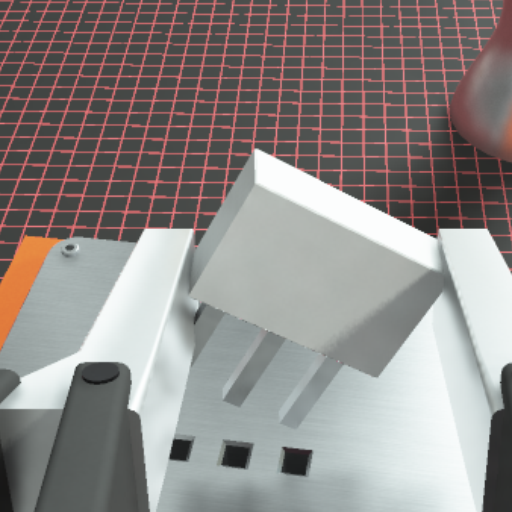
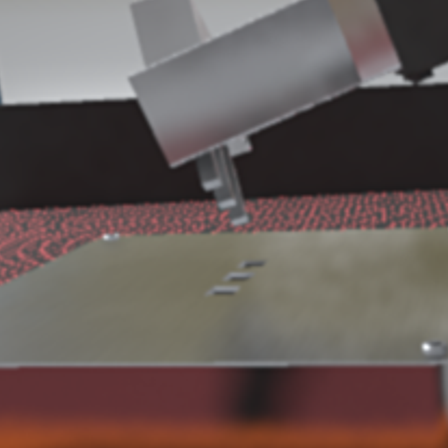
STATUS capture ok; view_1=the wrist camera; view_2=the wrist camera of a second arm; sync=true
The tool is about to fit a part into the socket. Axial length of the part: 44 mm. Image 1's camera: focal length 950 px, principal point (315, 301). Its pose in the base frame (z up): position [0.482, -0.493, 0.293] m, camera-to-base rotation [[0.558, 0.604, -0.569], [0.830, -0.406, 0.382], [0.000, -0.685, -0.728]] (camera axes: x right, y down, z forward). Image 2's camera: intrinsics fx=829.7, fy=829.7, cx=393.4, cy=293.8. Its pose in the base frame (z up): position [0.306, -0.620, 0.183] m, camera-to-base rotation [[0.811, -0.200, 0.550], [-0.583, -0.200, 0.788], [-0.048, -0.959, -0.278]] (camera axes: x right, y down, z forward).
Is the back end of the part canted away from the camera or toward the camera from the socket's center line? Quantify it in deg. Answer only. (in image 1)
Away, 11°
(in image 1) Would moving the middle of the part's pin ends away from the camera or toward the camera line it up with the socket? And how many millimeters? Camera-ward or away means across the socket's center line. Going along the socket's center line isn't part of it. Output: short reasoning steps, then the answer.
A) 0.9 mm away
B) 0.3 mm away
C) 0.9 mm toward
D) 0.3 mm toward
Image 1: lower end at (231, 397), socket at (235, 454)
Image 2: lower end at (226, 204), socket at (238, 276)
Let g be the gap along the axis, d the offset away from image 1's camera, and s the offset to the right in image 1
s ≈ 0.4 mm
In image 1 it looks 10.4 mm out along the axis: 0.57 g + 0.83 d = 10.4
In image 2 it looks 16.6 mm out along the axis: 0.97 g + 0.01 d + 0.24 s = 16.6
Solving: g = 17.0 mm, d = 0.9 mm
So: C
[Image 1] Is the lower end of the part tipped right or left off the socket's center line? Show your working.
Lower end at (231, 397)
30 mm back along its center line: (311, 276)
If it were straight, that would be at (219, 285)
The difference has a component of 95.1 px right
At about 5.96 px/mm, that's 95.1 / 5.96 = 16.0 mm
Its back end leans asin(16.0 / 30) = 32° that way, so its lower end points left
So: Left
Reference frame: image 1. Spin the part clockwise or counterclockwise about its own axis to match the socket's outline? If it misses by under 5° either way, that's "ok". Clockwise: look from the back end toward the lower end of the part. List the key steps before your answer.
Across its lower end, its midline runs from (163, 370) to (295, 423)
Matched to the socket, that would run from (164, 364) to (295, 430)
So it's rolled about 8° counterclockwise
So: Clockwise
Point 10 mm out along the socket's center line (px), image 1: (232, 424)
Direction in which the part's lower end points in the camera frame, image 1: [-0.50, 0.74, 0.45]
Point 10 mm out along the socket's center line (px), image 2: (234, 234)
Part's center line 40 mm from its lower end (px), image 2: (187, 53)
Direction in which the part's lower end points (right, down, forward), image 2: [0.29, 0.93, -0.25]
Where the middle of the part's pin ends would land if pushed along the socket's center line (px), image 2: (234, 276)
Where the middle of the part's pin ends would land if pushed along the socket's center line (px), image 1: (236, 450)
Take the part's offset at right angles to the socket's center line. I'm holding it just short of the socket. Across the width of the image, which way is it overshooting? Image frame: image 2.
To the left.
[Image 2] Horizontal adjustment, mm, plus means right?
1.0 mm
